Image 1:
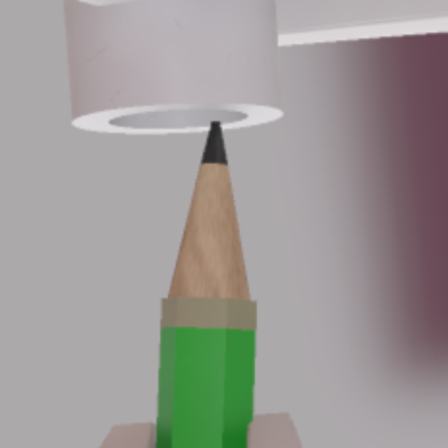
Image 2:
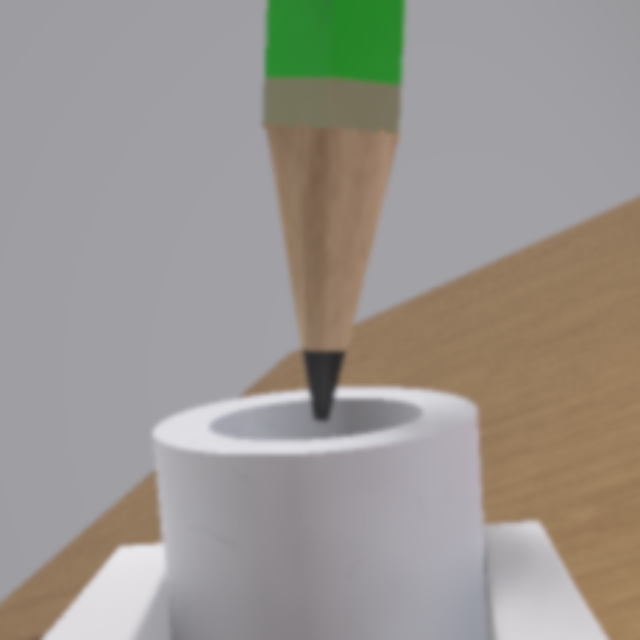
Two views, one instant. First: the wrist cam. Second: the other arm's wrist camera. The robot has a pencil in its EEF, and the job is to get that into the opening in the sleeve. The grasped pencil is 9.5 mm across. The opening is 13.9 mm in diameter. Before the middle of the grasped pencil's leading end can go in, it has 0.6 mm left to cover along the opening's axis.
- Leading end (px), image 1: (215, 122)
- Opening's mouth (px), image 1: (179, 119)
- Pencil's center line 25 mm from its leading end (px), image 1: (206, 373)
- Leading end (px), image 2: (321, 420)
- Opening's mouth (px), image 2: (316, 417)
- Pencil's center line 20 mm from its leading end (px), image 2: (334, 96)
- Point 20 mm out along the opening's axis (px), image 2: (294, 104)
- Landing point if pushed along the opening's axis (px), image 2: (321, 429)
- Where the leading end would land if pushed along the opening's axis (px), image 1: (215, 116)
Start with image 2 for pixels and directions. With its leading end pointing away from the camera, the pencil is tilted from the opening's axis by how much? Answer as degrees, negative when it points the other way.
-5
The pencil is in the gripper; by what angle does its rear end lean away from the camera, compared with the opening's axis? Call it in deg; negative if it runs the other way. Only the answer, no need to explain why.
5
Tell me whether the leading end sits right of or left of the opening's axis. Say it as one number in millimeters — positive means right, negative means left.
0.3
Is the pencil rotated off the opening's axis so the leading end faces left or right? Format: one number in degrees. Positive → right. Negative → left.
-6
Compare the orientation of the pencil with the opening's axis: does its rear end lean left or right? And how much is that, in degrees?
Right, 6°
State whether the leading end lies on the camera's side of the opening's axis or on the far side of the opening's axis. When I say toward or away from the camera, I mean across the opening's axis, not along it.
Camera's side
